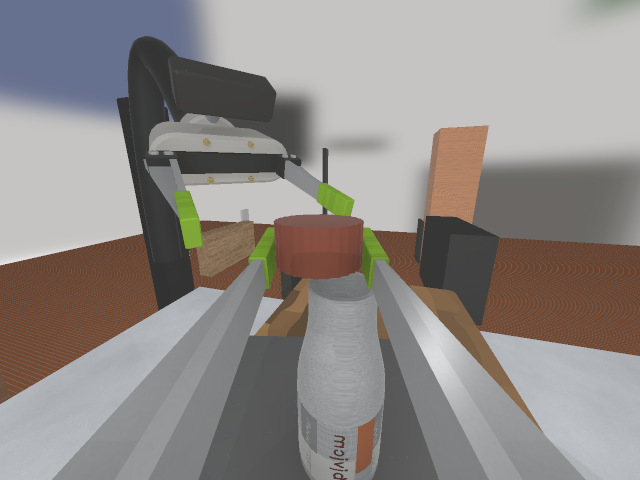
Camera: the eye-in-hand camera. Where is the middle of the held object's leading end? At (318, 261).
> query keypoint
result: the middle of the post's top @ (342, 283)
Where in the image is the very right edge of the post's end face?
(376, 284)
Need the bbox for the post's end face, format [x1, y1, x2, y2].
[309, 269, 377, 301]
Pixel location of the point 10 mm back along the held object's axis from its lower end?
(318, 239)
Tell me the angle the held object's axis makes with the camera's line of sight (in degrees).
70
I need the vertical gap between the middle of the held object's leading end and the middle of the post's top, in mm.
10.9
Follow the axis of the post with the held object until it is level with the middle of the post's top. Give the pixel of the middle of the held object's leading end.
(318, 283)
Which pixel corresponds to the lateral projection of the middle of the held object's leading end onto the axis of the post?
(343, 261)
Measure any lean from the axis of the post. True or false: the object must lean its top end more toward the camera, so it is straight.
True
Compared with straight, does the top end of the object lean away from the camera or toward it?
away
